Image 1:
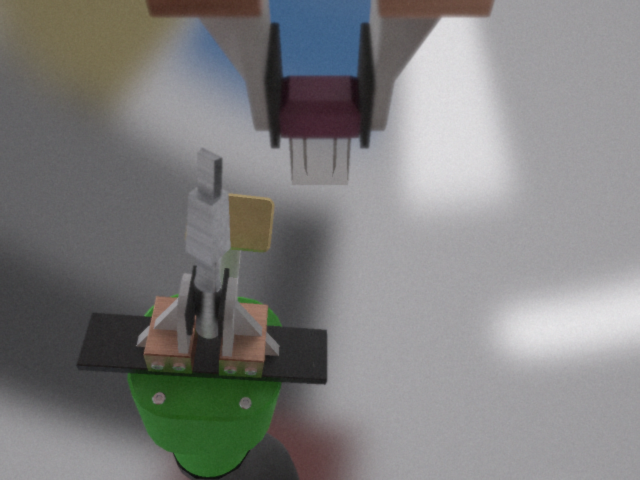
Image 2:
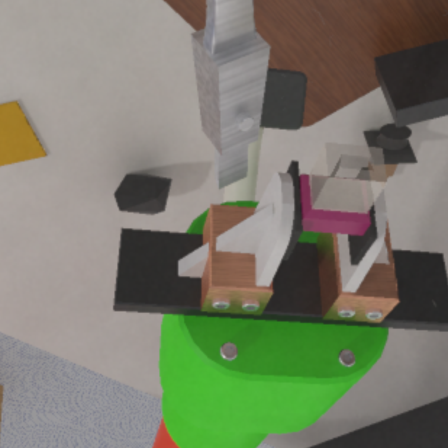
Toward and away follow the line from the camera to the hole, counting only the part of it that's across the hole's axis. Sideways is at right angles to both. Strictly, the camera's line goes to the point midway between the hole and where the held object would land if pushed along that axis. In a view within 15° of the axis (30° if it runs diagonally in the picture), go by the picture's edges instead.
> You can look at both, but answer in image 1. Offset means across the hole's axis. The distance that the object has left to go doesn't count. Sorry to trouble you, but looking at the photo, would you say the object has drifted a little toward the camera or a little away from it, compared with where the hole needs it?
away

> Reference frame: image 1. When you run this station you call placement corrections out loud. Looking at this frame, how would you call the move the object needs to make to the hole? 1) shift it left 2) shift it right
2

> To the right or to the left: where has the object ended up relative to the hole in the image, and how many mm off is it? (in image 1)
To the left, 27.2 mm

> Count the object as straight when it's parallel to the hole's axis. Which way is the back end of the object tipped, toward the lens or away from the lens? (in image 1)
Toward the lens

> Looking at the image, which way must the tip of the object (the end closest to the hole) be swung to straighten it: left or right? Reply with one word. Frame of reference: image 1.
left
